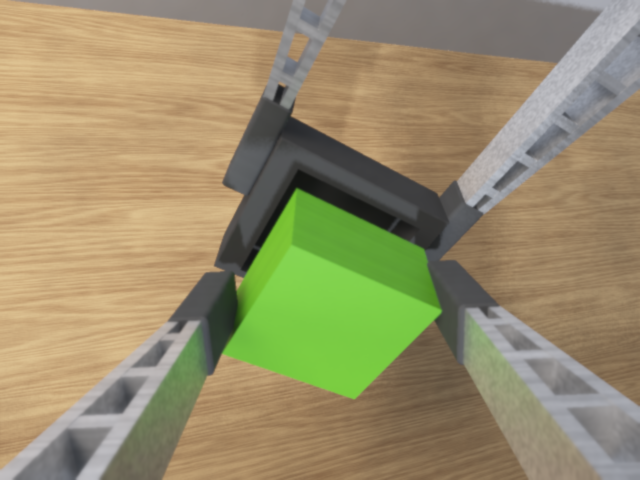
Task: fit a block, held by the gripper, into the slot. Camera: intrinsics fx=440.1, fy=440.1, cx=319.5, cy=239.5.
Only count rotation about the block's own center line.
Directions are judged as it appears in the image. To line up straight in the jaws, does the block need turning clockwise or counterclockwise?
counterclockwise

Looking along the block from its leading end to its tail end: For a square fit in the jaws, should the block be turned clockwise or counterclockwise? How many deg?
clockwise, 31.7°

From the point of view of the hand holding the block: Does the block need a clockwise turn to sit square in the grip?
no
